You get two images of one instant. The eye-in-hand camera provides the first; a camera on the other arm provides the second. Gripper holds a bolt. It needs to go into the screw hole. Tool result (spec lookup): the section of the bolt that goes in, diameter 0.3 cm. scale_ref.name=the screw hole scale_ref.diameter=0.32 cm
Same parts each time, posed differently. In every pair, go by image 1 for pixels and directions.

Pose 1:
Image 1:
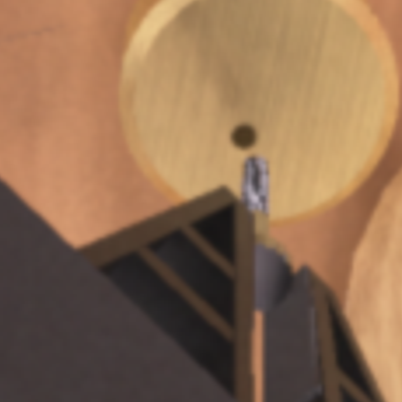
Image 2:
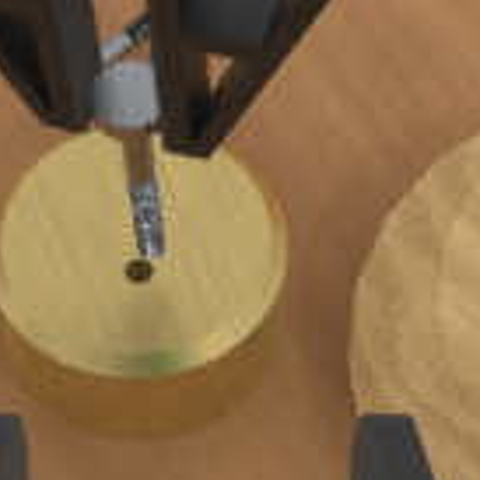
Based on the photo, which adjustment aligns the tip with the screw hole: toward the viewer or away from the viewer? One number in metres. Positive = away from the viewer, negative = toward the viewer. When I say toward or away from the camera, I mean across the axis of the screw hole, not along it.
-0.002
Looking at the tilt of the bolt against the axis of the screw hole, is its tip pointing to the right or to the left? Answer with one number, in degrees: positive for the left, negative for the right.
-4
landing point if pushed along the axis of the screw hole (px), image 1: (252, 148)
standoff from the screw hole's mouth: 0.006 m

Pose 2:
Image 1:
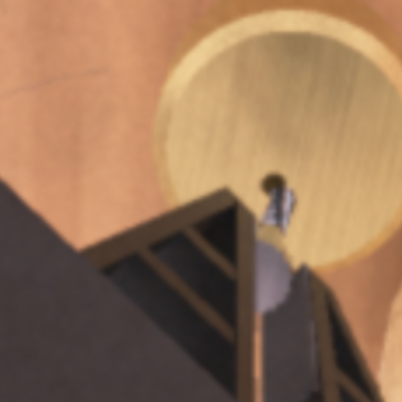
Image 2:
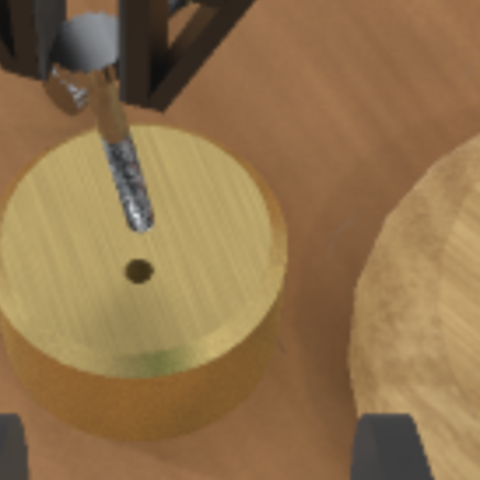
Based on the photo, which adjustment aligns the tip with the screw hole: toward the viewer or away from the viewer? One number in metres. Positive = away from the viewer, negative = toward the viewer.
0.001
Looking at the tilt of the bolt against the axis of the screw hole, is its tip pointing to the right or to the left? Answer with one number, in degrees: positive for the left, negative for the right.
-6
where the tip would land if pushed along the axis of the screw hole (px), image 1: (284, 176)
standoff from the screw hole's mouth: 0.007 m

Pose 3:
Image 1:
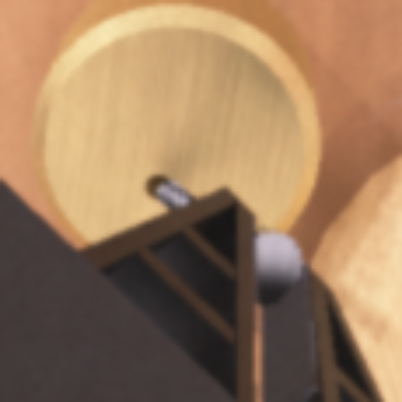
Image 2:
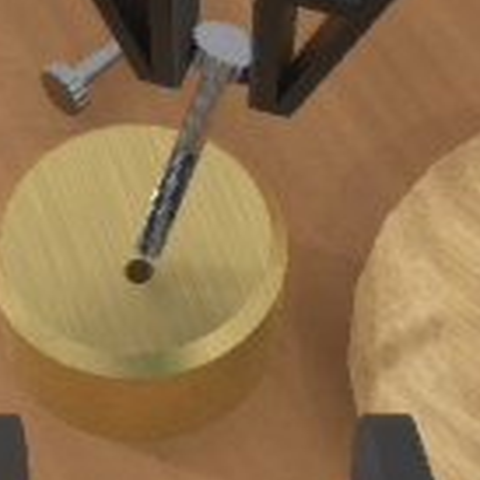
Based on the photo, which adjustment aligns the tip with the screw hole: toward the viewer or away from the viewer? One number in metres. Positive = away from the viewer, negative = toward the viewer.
0.001
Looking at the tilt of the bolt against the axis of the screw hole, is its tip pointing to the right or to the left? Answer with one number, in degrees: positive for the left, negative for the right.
23
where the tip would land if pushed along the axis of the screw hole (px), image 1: (169, 184)
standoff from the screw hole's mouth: 0.002 m

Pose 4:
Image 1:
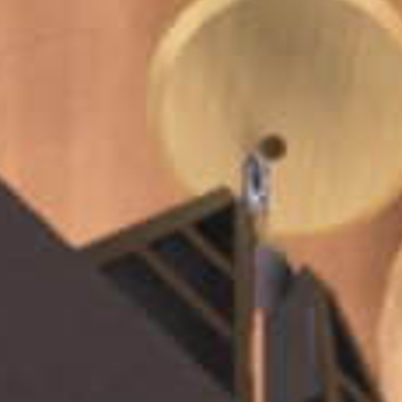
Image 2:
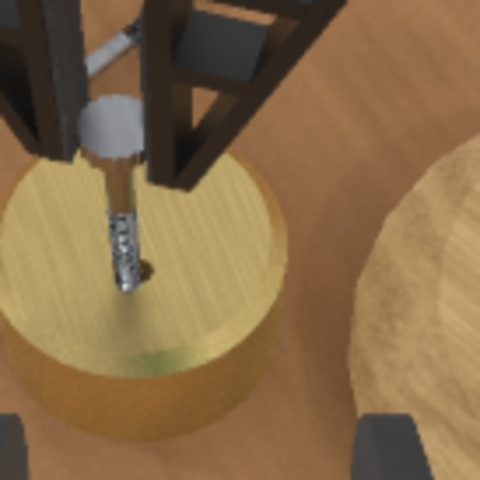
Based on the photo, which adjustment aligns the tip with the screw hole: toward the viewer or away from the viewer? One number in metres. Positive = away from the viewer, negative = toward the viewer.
-0.001
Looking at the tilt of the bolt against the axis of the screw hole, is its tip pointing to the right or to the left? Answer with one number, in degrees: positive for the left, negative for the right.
0
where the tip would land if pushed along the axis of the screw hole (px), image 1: (255, 160)
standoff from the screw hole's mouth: 0.002 m
